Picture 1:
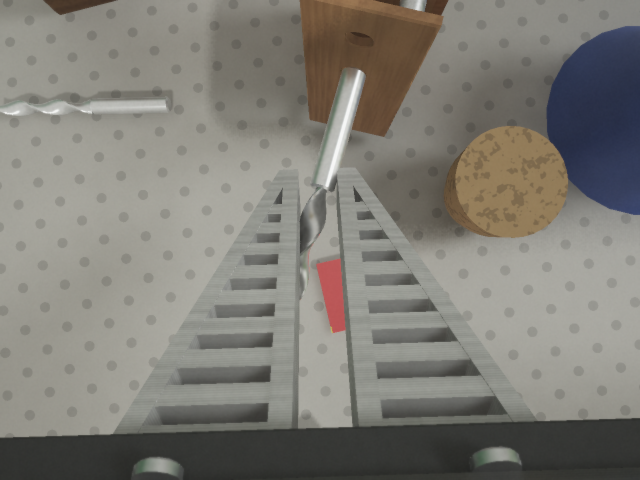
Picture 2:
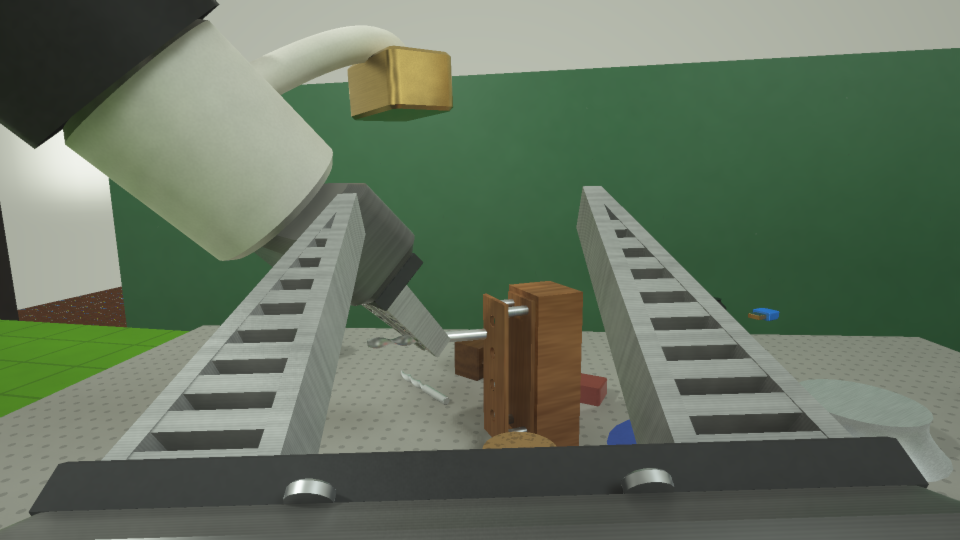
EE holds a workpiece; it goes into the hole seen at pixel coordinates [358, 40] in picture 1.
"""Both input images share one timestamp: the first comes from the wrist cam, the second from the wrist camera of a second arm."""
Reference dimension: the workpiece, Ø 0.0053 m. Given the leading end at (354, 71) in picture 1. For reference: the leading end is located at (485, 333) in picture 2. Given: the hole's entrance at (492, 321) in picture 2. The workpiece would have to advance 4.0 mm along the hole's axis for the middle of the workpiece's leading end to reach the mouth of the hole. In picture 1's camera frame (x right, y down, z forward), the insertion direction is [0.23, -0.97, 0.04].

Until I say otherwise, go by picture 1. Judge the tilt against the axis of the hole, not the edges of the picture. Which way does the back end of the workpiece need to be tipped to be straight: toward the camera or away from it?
The back end needs to be tipped away from the camera.
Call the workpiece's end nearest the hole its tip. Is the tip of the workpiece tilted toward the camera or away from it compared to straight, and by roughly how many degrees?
Away from the camera, 2°
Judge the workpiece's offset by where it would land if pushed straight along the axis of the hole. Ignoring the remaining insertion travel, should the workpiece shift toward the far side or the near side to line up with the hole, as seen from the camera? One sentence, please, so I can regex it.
It should shift toward the near side.
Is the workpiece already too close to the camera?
No
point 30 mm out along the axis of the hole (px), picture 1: (325, 184)
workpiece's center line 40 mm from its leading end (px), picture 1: (303, 251)
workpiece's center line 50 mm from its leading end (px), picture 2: (387, 342)
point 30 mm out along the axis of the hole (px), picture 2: (436, 328)
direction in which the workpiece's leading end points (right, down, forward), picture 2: [0.94, -0.03, 0.34]
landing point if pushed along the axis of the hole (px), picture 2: (492, 332)
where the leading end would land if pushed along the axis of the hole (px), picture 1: (358, 53)
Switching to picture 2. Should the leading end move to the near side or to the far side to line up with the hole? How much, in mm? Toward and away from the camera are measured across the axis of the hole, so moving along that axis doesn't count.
near side, 1.4 mm
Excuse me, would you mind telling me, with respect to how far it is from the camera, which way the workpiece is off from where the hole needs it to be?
Too far from the camera
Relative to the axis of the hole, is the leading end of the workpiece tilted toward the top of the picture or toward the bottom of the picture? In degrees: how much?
down, 3°
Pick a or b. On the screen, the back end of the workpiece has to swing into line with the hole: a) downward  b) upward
a
